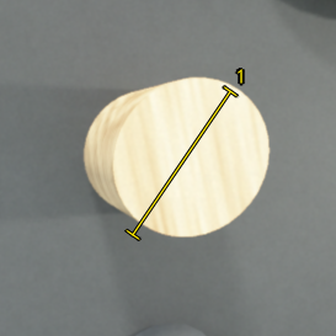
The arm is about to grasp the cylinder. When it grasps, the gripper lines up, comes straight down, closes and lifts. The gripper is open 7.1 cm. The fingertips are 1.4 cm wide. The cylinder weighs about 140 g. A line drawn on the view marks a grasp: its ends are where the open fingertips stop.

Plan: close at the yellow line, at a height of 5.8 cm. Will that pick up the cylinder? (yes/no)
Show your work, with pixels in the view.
Open fingertips: (132, 234) and (230, 91)
Way in: clear.
The fingers overlap it by 1.7 cm from their tips.
Width at the pads: 6.2 cm
Once gripped, the pads press on it head-on.
Weight: about 140 g
Center of mass: (163, 156), 0.3 cm horizontally from the middle of where it's gripped
The pads can hold that.
Answer: yes
